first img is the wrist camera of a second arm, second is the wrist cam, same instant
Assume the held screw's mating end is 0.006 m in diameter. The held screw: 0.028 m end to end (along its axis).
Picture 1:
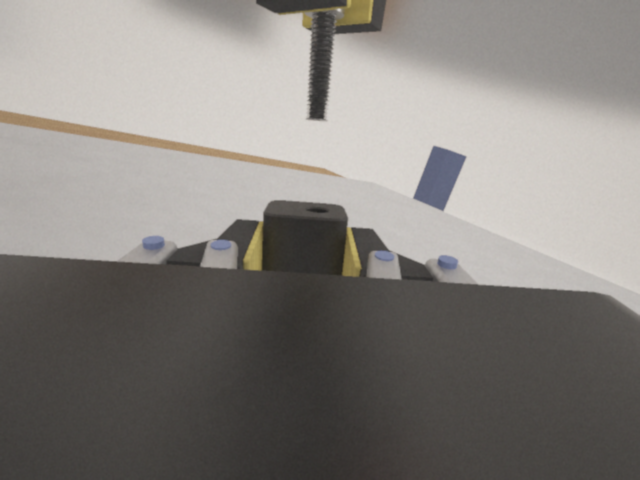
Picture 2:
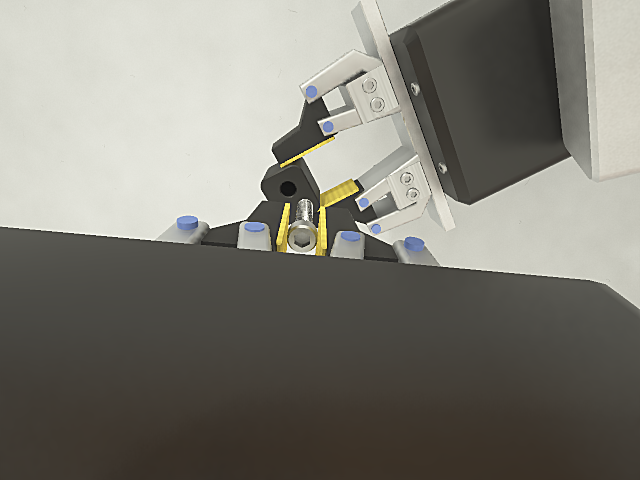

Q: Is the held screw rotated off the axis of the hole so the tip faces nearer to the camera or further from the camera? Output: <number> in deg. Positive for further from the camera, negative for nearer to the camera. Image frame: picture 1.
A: 0
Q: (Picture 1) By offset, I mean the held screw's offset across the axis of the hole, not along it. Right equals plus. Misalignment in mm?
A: -2.1 mm
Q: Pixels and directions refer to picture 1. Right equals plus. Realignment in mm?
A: 2.1 mm
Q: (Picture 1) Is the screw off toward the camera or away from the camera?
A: toward the camera
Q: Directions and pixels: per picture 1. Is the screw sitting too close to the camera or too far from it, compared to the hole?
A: Too close
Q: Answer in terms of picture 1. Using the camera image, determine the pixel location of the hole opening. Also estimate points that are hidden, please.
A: (317, 209)
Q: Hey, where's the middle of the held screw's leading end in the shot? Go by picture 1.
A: (316, 120)
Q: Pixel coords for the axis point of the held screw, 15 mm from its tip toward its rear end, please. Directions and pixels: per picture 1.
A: (321, 55)
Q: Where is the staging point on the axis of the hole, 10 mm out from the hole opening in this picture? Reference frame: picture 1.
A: (320, 176)
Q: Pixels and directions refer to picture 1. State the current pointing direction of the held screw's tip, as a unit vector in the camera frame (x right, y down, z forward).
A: [-0.08, 0.95, 0.31]
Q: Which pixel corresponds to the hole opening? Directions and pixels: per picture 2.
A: (288, 189)
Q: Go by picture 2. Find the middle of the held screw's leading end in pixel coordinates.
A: (305, 206)
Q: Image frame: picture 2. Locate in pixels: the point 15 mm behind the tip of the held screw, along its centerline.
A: (303, 222)
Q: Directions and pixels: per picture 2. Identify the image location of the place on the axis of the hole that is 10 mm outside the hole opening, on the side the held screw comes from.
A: (286, 197)
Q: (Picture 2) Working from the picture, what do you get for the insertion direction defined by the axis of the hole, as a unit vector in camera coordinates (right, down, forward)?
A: [-0.01, -0.45, 0.89]
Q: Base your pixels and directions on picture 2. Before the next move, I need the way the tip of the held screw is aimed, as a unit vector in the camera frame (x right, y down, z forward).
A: [-0.01, -0.45, 0.89]
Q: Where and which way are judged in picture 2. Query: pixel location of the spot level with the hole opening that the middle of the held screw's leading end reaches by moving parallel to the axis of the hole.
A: (307, 185)
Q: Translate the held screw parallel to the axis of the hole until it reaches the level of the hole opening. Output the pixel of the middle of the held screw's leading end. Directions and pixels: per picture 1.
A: (309, 215)
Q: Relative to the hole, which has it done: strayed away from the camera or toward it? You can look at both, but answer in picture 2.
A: toward
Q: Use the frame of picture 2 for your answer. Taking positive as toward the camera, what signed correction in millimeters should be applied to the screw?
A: -3.2 mm
